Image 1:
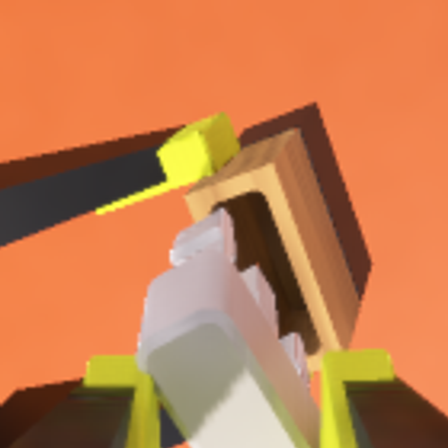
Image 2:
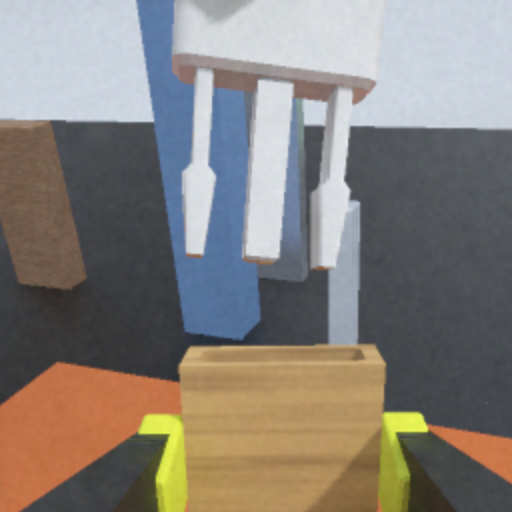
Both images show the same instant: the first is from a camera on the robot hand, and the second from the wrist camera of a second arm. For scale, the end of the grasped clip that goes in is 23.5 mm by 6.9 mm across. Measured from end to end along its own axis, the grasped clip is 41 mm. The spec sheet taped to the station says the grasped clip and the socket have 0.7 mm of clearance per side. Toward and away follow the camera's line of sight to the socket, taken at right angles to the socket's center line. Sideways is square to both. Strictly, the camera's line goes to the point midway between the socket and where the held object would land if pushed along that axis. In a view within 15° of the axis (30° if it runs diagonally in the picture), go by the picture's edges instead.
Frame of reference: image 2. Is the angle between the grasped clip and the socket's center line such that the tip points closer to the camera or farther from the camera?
closer
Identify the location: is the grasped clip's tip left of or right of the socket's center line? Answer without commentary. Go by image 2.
left
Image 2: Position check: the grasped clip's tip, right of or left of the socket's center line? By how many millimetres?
left, 3 mm
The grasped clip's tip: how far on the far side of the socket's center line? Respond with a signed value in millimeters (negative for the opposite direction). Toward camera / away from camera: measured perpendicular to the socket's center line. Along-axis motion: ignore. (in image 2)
0
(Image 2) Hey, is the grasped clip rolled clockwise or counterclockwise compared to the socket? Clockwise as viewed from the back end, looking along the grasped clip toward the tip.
counterclockwise
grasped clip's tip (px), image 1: [241, 291]
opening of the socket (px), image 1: [266, 280]
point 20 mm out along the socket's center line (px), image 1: [239, 332]
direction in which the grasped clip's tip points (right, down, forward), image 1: [0.02, -0.49, 0.87]
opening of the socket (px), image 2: [281, 355]
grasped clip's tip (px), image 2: [259, 262]
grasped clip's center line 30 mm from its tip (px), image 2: [277, 29]
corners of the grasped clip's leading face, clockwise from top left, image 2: [186, 253], [335, 267], [325, 270], [185, 256]
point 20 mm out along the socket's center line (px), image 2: [281, 214]
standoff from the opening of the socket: 14 mm
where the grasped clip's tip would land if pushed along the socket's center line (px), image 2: [261, 354]
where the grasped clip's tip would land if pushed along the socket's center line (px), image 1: [259, 259]
